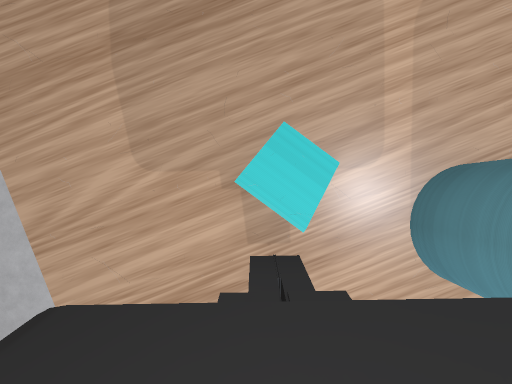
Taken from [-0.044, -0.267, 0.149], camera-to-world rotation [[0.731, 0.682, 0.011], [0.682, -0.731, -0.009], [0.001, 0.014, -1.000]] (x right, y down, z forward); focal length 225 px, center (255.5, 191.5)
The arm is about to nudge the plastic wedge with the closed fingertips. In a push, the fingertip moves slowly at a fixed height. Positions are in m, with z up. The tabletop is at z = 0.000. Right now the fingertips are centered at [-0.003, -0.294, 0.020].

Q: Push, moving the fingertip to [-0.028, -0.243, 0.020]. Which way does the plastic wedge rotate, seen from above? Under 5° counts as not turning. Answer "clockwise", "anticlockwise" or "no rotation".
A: anticlockwise
